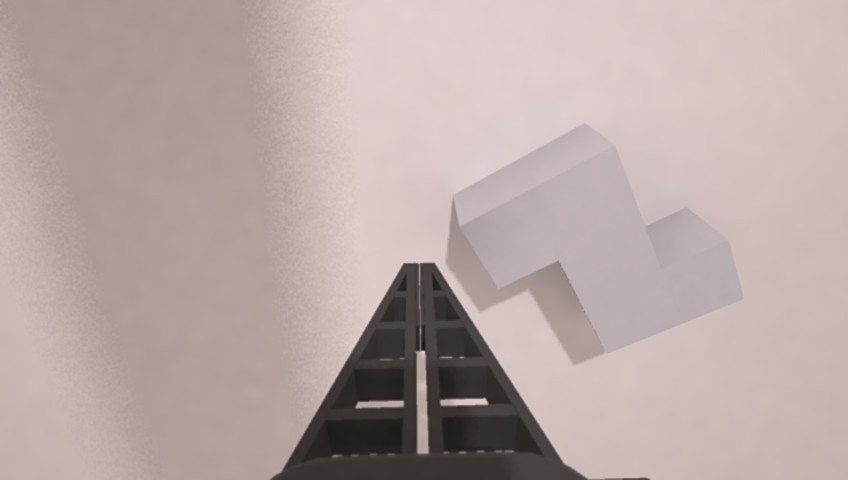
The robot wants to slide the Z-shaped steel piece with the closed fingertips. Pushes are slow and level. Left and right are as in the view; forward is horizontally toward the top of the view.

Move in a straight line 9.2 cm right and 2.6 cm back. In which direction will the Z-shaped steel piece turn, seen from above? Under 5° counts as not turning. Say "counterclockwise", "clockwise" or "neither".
counterclockwise

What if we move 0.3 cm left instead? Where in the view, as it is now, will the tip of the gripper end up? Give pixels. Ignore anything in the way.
[410, 275]

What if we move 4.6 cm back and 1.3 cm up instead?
[420, 388]

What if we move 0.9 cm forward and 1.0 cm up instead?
[419, 271]
